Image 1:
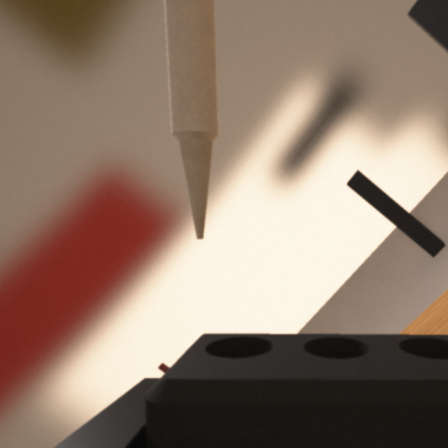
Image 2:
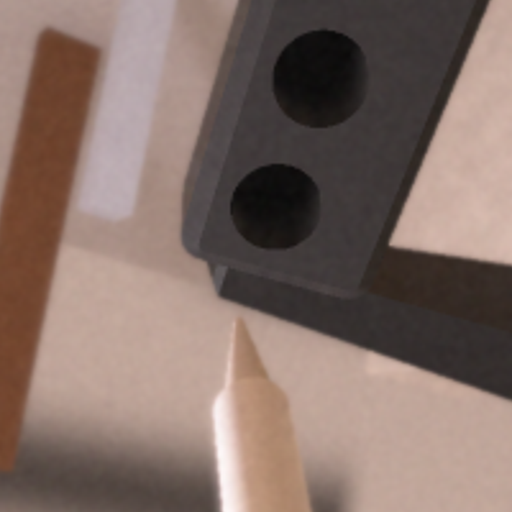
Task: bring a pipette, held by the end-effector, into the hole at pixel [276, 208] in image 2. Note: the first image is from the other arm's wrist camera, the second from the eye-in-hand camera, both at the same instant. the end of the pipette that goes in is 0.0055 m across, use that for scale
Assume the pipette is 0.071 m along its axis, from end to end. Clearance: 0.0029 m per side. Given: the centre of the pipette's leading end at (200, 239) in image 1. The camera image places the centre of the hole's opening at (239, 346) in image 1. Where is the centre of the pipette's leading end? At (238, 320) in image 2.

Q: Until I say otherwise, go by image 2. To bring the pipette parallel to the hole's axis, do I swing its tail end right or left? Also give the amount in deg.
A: Left, 2°
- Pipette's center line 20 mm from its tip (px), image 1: (194, 115)
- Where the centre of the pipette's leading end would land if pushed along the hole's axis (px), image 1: (201, 340)
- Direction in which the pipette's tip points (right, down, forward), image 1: [0.00, 0.99, 0.16]

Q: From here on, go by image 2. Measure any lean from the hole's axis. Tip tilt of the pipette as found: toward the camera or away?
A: As found, the tip is tilted 2° toward the camera.

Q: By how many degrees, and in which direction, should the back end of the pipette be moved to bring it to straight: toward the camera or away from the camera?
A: 2°, toward the camera
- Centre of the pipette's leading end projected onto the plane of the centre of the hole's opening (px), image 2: (234, 252)
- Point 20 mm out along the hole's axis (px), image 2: (287, 281)

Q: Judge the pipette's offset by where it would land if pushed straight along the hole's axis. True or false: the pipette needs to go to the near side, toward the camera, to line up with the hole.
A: True

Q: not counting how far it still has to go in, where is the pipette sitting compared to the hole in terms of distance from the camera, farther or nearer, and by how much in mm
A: farther, 5.3 mm
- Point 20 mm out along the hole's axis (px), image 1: (238, 226)

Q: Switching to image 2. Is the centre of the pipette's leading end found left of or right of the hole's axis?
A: Left

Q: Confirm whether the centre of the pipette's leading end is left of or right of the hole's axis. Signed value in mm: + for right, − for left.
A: -5.7
